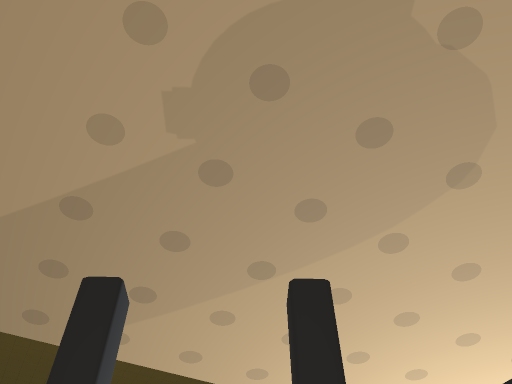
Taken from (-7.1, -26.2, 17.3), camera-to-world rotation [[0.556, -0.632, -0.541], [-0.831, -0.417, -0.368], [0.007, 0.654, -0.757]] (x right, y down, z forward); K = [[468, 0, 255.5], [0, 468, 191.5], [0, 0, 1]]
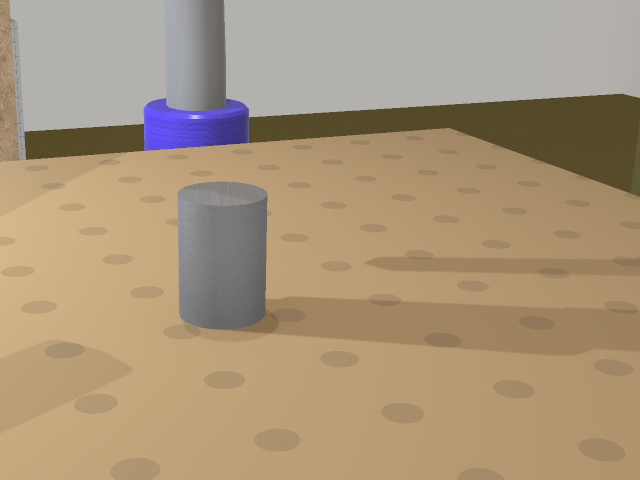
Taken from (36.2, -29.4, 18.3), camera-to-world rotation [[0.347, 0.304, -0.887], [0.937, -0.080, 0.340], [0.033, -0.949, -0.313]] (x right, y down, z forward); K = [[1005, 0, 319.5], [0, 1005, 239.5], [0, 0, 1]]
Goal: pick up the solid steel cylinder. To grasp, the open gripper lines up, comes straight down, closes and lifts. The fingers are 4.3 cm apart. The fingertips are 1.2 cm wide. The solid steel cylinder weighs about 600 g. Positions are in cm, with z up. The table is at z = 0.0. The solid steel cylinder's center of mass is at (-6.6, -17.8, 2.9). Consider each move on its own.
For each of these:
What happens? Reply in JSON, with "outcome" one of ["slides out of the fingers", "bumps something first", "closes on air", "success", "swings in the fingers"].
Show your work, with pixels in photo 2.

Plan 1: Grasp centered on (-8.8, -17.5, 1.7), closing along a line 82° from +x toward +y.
Open fingertips: (173, 265) and (260, 261)
Their height above the table: 1.7 cm
Way in: clear.
The fingers overlap it by 4.2 cm from their tips.
They meet a corner or a slope.
That's too steep for friction to hold.
Answer: {"outcome": "slides out of the fingers"}

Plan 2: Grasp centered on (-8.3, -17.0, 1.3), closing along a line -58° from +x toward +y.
Open fingertips: (198, 284) and (258, 262)
Their height above the table: 1.3 cm
Way in: a finger hits the solid steel cylinder at (191, 198).
Answer: {"outcome": "bumps something first"}
